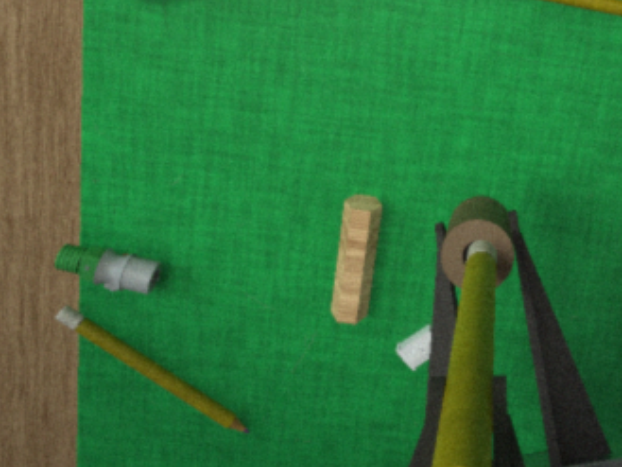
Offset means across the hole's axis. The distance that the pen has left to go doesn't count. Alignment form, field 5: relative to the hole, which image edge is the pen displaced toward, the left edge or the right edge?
Right edge
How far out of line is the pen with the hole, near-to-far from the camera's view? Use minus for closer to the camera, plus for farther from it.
-1 mm
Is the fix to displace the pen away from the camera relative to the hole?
Yes
